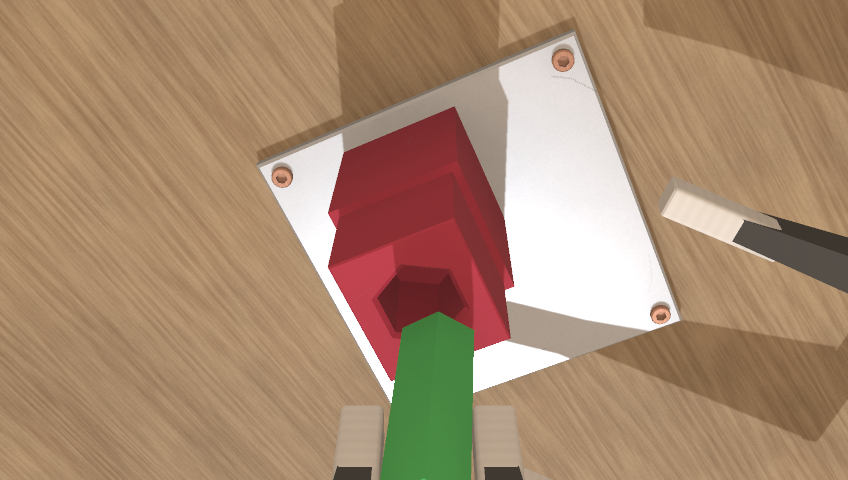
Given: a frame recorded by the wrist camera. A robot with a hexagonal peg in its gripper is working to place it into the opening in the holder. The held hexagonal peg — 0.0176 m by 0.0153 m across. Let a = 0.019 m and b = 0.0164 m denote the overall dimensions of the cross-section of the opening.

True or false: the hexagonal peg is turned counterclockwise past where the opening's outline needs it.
False
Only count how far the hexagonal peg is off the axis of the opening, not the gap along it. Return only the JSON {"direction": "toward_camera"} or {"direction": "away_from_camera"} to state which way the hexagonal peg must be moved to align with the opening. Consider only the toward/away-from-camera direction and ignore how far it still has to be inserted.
{"direction": "toward_camera"}
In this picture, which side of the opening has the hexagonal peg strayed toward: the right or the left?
It has strayed toward the right.
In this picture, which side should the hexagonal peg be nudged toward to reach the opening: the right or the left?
It should be nudged toward the left.
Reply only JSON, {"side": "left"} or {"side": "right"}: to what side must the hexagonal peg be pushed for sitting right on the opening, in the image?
{"side": "left"}
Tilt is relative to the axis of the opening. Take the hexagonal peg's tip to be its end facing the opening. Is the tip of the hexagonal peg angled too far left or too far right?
Too far right
